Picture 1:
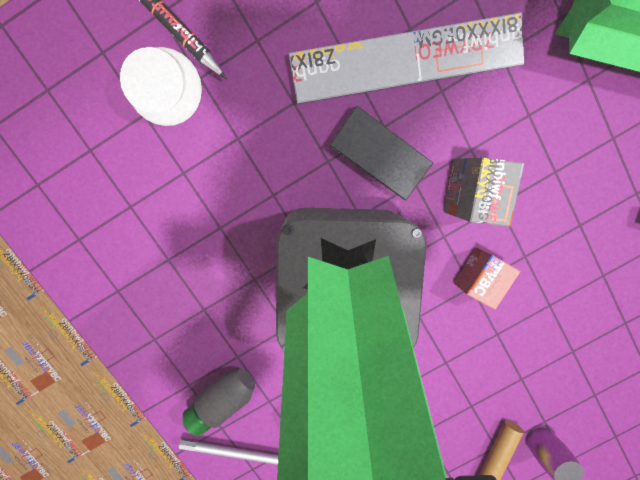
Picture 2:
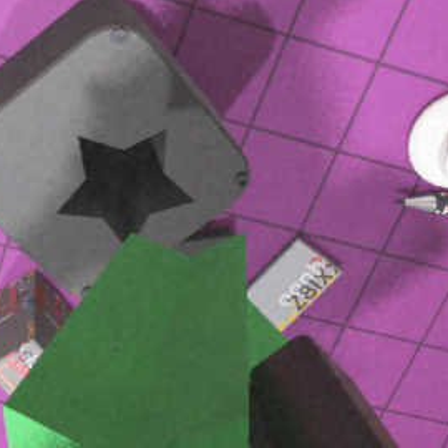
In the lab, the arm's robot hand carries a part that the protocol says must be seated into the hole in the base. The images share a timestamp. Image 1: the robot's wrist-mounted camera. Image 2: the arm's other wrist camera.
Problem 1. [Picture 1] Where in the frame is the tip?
(345, 296)
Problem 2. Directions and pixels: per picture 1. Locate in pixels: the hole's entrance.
(346, 275)
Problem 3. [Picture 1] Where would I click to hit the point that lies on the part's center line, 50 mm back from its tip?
(362, 446)
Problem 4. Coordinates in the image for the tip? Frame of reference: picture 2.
(193, 310)
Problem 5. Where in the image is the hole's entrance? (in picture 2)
(125, 187)
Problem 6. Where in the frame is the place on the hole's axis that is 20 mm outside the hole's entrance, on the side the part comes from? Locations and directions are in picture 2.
(134, 224)
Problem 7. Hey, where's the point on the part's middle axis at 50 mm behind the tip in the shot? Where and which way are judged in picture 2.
(167, 427)
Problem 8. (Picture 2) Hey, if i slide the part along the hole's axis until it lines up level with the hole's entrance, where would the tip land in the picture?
(154, 193)
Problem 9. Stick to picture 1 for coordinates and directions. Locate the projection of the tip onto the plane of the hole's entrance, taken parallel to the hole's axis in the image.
(336, 259)
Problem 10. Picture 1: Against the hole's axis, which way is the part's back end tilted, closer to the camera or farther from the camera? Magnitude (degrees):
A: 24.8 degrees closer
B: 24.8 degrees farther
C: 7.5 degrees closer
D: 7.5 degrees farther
B
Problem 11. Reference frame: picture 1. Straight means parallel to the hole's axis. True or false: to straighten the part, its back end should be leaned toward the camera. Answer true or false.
true
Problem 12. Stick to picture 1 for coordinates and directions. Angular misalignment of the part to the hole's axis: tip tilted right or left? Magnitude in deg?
right, 7.0 degrees
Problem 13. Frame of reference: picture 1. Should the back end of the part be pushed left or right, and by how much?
Right, 7.0°
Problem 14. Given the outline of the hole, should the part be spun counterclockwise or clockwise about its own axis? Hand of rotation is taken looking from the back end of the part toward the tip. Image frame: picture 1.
clockwise
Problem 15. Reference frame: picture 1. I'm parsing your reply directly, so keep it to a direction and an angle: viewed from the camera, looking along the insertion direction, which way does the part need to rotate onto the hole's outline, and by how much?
clockwise 2.1°
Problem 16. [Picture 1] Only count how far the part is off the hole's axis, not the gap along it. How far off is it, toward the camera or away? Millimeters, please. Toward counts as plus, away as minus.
+8.6 mm
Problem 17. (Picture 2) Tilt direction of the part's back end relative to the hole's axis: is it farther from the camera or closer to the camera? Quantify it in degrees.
closer, 23.4 degrees
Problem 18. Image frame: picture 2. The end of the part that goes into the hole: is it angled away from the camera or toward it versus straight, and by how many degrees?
Away from the camera, 23.4°
